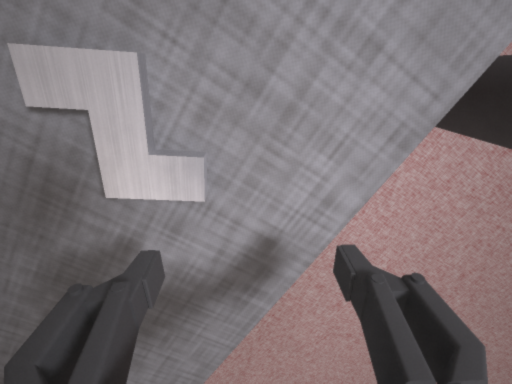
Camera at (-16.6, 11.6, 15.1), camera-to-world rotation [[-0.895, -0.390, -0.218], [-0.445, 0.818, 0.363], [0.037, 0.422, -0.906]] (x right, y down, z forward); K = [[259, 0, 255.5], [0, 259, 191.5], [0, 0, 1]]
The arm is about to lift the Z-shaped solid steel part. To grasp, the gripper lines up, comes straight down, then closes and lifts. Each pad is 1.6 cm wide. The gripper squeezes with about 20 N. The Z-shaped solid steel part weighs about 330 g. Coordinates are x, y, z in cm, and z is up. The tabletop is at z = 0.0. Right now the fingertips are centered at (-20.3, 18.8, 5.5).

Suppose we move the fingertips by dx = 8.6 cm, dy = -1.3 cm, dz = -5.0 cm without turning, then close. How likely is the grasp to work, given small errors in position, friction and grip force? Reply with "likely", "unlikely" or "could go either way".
likely

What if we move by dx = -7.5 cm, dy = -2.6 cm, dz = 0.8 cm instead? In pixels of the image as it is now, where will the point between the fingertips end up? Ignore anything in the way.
(417, 285)

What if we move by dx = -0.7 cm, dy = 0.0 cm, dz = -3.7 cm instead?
(258, 223)

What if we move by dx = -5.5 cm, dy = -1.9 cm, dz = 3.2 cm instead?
(404, 329)

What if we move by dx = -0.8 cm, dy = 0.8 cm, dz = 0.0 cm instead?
(257, 278)

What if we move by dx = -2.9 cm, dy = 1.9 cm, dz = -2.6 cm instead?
(278, 270)

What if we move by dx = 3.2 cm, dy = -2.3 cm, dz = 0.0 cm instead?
(203, 194)

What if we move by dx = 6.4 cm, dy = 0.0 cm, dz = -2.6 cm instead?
(133, 184)
